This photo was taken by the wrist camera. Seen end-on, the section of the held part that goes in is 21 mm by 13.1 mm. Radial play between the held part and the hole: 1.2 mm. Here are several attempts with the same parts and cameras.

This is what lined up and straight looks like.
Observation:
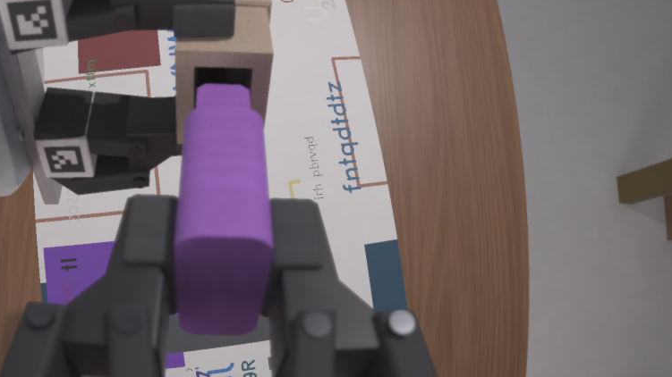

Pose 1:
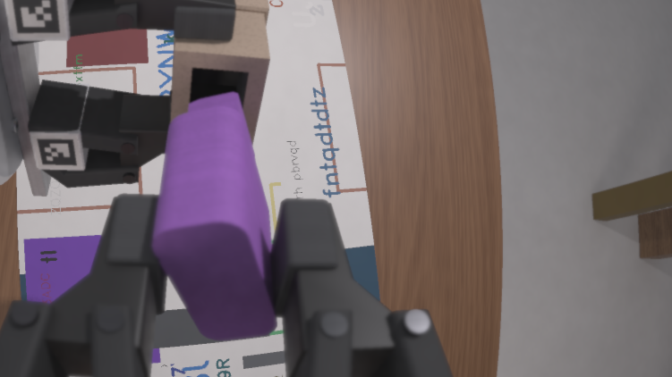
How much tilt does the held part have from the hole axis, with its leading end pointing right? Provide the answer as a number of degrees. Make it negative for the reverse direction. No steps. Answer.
0
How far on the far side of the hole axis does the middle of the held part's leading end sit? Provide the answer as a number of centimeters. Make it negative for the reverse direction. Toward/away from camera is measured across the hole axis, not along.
0.1
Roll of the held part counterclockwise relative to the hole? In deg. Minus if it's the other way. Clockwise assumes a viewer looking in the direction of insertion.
20
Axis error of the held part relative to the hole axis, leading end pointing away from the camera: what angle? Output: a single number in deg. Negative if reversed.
5

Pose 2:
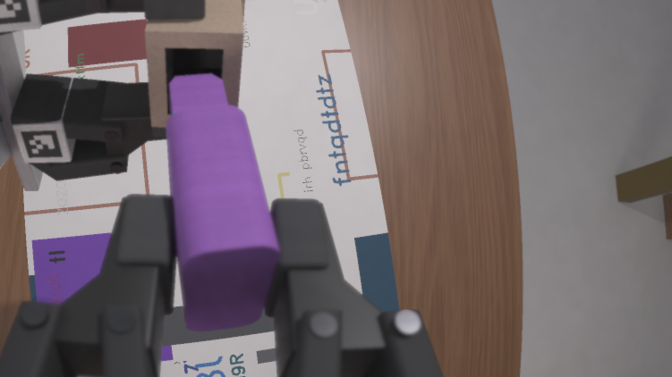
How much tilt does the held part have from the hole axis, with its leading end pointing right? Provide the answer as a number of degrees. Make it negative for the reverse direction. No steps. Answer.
-9
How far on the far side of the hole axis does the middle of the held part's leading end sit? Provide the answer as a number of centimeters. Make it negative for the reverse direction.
0.0
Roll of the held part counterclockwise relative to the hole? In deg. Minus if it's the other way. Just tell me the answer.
0
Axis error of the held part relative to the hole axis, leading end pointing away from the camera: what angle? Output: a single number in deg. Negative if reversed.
-5

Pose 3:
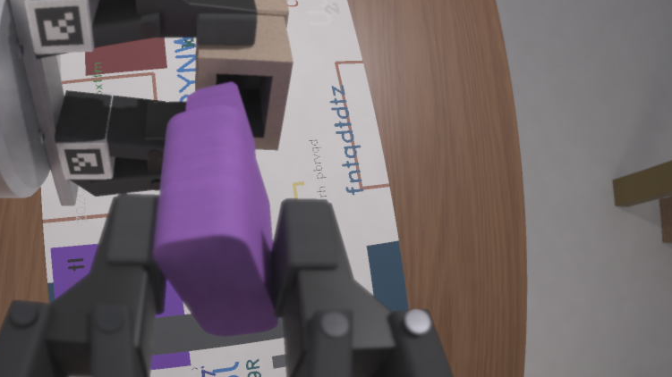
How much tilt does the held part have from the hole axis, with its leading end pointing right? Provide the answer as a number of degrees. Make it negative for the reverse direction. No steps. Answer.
0
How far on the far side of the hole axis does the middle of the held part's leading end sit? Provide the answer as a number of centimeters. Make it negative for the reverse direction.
-0.4
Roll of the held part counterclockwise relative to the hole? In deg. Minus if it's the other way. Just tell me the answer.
18
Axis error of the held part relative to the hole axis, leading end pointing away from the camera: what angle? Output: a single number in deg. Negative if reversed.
0

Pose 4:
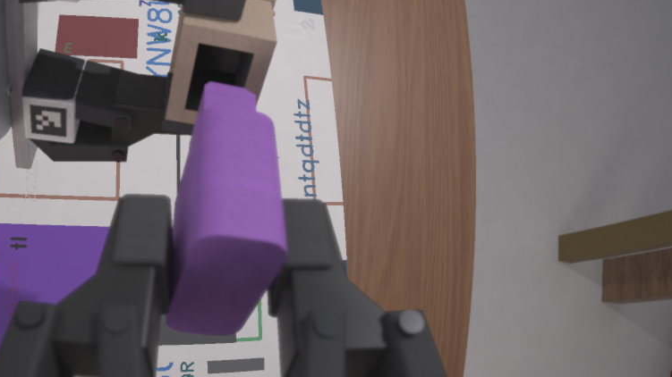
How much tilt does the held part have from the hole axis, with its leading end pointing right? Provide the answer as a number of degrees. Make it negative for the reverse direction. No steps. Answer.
-1
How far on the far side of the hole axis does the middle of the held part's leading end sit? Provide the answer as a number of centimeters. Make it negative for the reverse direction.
0.3
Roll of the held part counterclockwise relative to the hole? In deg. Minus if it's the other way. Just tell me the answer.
-1
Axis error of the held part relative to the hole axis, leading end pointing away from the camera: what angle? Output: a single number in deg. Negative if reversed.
-2

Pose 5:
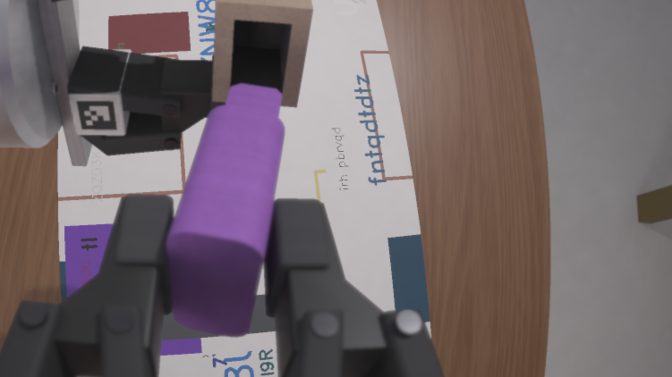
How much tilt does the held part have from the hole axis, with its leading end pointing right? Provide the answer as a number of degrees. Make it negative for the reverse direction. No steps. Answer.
8
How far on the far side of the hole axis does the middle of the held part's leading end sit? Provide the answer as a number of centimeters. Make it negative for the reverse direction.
0.9
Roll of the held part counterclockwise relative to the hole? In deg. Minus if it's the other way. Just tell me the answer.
0
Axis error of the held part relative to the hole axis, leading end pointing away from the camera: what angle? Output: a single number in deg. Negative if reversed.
-1

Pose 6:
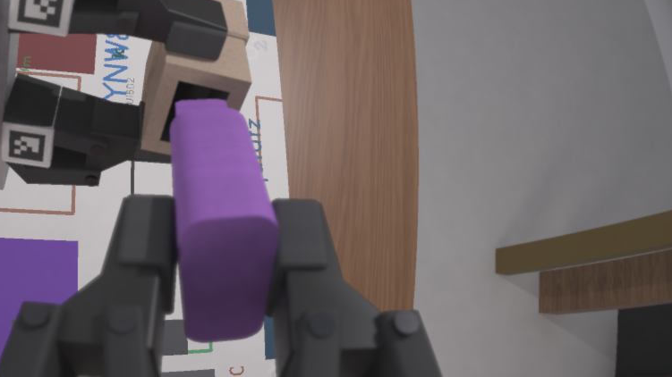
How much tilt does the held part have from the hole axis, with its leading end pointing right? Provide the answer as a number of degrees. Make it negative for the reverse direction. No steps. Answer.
-4
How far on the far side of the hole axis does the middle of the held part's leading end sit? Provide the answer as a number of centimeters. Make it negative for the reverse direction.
-0.5
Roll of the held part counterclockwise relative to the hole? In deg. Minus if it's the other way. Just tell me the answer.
16
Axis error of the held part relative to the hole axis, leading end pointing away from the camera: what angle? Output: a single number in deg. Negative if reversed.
4

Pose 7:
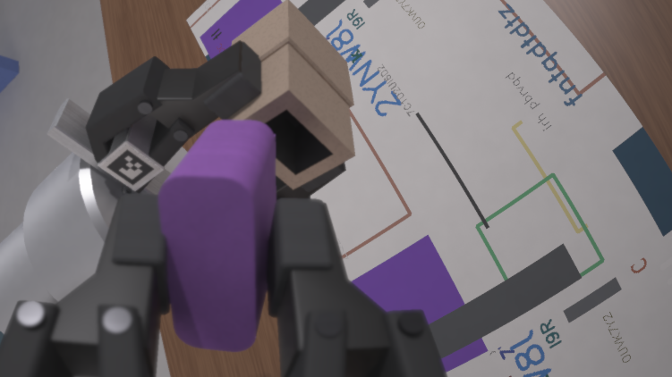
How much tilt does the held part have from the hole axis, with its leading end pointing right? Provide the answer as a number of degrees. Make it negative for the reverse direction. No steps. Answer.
6
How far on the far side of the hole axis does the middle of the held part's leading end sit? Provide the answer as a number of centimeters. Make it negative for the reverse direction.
-0.3
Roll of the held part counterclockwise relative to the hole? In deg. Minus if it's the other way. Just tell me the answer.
-38
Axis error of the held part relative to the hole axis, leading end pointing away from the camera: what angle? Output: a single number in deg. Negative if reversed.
23
